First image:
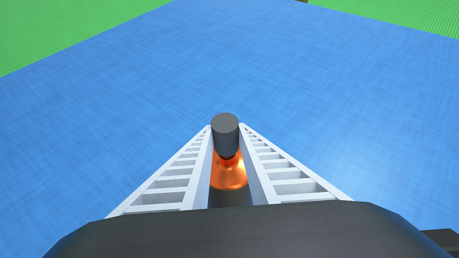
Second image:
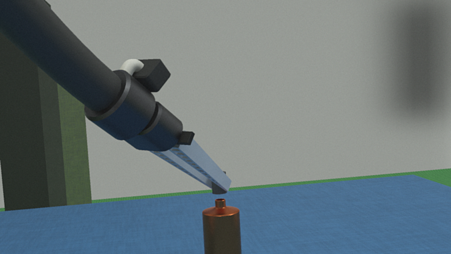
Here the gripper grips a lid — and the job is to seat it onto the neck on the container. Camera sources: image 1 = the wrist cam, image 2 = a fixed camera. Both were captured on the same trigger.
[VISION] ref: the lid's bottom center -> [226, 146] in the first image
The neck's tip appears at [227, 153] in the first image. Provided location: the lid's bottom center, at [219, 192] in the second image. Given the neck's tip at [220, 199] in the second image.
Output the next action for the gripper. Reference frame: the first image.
It's lined up and straight, so push it straight on.
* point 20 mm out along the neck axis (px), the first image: [225, 136]
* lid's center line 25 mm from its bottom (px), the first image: [224, 123]
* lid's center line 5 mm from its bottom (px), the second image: [219, 188]
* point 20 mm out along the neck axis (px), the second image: [219, 183]
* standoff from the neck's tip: 8.8 mm
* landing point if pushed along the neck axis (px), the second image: [220, 199]
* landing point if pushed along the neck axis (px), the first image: [227, 153]
